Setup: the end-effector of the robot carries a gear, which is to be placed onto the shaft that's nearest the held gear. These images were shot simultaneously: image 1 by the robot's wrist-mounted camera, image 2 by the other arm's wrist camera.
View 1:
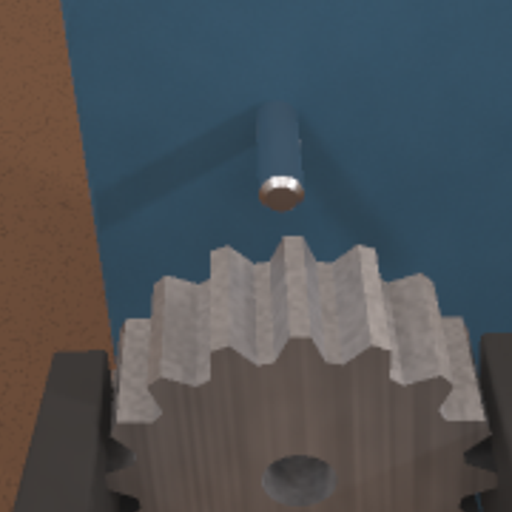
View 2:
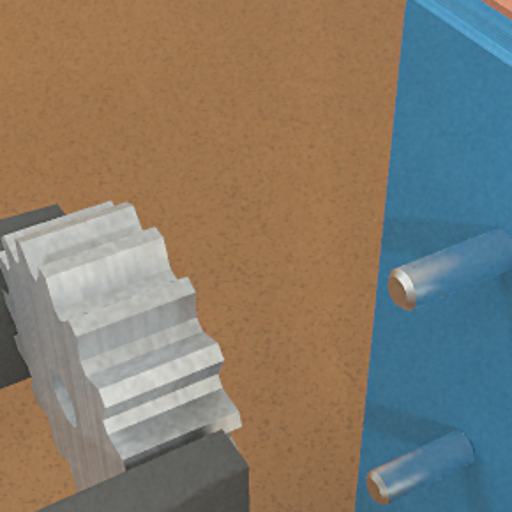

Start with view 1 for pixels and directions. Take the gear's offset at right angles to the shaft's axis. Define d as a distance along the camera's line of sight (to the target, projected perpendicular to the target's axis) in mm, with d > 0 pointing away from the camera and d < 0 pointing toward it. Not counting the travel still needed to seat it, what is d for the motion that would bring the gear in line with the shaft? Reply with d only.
4.6
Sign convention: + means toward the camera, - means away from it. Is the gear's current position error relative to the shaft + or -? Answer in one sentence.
The error is +.
